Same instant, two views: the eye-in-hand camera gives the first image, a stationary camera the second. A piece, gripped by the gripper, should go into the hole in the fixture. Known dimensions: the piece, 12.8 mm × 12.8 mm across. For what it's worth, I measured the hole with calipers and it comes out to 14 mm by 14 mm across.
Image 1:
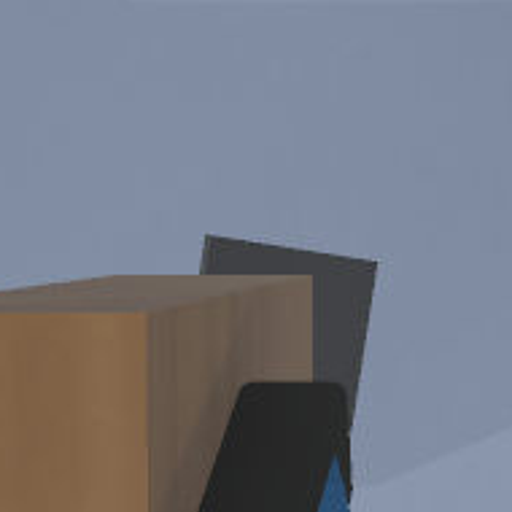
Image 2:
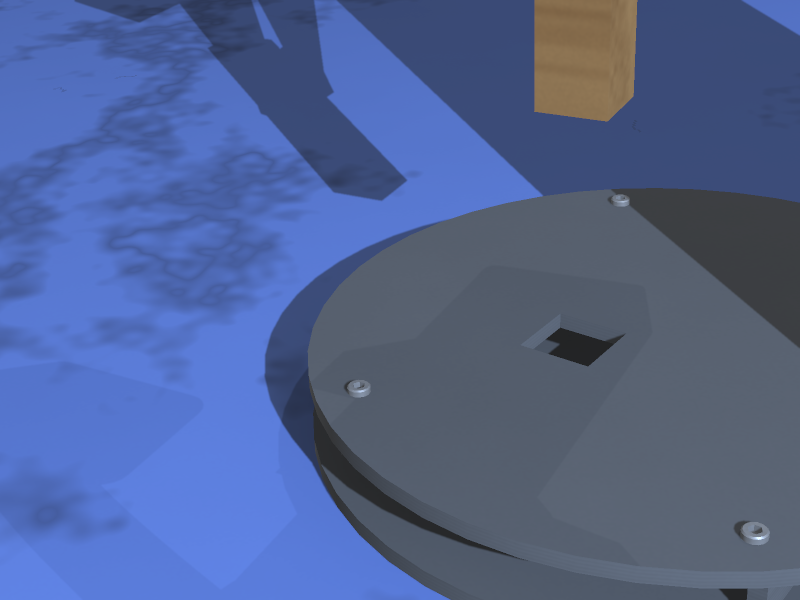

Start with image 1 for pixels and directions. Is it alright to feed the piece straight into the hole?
No. Turn the piece 9° clockwise, as seen from its rear end. Move the piece 1.8 mm to the left. Then slide it straight in.
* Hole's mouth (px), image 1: (278, 334)
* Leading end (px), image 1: (212, 375)
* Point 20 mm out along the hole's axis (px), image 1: (241, 347)
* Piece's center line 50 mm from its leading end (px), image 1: (33, 448)
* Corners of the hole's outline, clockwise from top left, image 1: (205, 234), (378, 261), (351, 433), (178, 406)
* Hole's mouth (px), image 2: (573, 339)
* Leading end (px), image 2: (584, 103)
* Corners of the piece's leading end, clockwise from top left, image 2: (534, 111), (562, 87), (633, 96), (607, 121)
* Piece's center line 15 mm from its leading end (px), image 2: (586, 16)
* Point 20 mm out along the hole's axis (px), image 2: (575, 239)
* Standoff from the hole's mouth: 44.5 mm
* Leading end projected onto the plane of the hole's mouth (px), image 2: (579, 335)
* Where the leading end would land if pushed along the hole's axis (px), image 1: (300, 339)
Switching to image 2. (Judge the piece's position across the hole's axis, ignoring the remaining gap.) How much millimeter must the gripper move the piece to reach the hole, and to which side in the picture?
1.0 mm to the left
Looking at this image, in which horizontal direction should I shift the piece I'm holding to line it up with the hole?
To the left.
